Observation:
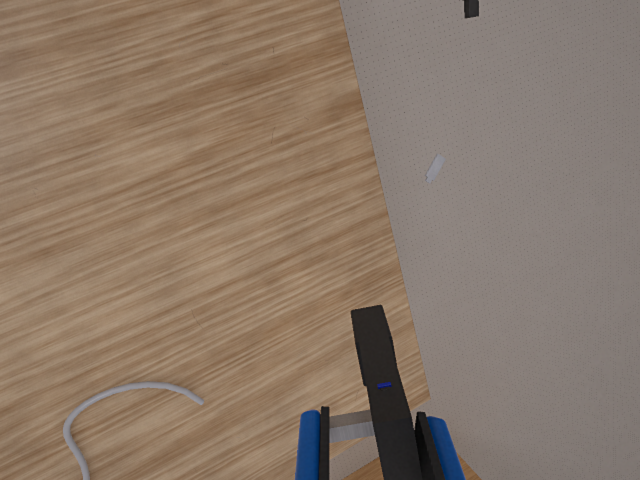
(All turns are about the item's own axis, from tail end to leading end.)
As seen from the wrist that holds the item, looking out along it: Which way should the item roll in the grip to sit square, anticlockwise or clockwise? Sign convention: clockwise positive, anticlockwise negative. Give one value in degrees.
15
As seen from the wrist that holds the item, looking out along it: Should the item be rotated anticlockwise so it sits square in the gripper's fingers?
no
